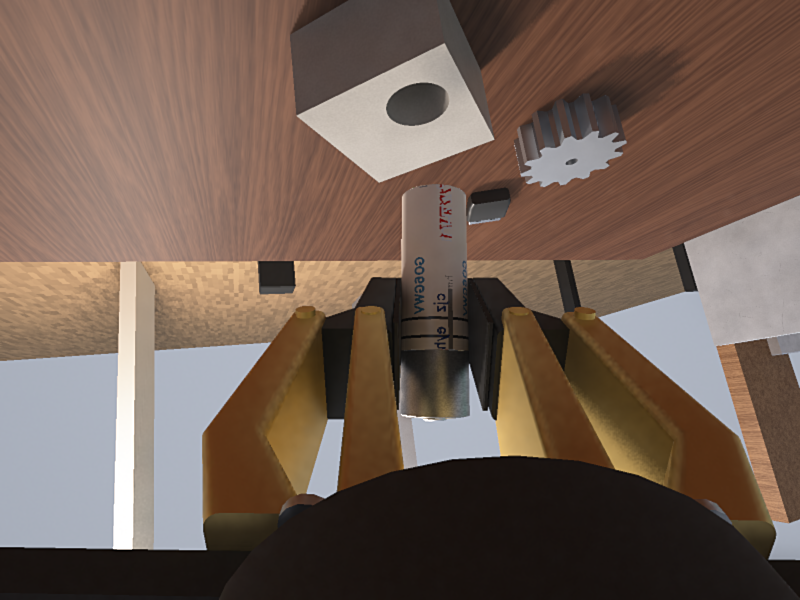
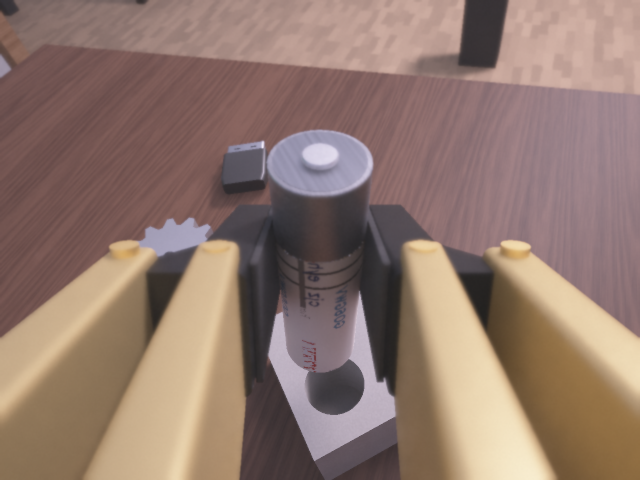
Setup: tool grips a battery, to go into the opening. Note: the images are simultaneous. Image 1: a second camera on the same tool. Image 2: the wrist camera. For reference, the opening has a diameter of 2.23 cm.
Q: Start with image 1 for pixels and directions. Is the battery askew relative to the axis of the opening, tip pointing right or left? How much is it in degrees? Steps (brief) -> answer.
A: Tip at (433, 196)
50 mm back along its center line: (434, 349)
If it were straight, that would be at (457, 346)
The difference has a component of 23.2 px left
At about 3.27 px/mm, that's 23.2 / 3.27 = 7.1 mm
Its tail end leans asin(7.1 / 50) = 8° that way, so its tip points right
Final answer: Right, 8°

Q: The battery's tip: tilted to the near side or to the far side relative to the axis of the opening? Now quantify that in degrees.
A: Near side, 3°

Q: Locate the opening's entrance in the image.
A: (417, 105)

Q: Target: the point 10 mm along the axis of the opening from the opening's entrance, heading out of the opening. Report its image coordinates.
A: (421, 130)

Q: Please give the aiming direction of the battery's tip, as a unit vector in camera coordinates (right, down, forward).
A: [0.01, -0.99, 0.17]

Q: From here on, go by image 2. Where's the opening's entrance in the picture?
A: (334, 384)

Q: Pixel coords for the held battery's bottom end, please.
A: (320, 341)

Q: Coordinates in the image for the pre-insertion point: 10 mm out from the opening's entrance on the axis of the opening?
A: (331, 373)

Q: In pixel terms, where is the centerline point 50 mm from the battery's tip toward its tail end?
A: (320, 229)

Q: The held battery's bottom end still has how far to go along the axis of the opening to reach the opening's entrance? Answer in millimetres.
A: 35.1 mm

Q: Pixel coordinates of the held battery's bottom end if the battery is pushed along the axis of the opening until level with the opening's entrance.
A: (332, 384)

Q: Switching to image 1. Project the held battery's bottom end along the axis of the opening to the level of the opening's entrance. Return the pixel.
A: (419, 105)
